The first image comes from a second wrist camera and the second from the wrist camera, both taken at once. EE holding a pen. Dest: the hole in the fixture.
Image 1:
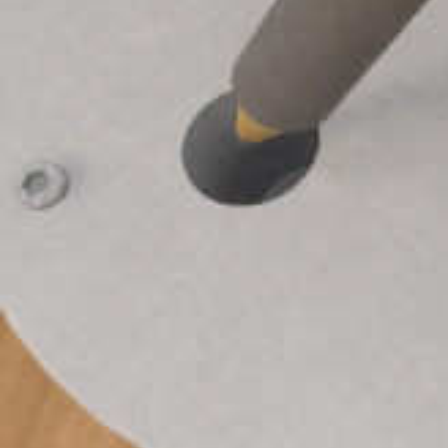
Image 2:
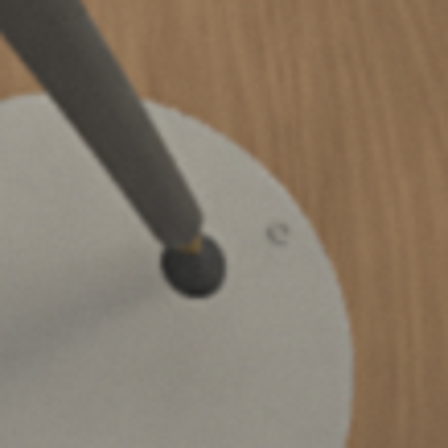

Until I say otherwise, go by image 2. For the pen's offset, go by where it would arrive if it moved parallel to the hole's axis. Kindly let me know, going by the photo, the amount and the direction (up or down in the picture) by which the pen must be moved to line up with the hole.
Down, 0.9 mm

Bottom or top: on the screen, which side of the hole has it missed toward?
top

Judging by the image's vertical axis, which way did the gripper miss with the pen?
Up

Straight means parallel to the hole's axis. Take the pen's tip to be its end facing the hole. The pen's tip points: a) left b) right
b

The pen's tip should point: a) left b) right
a
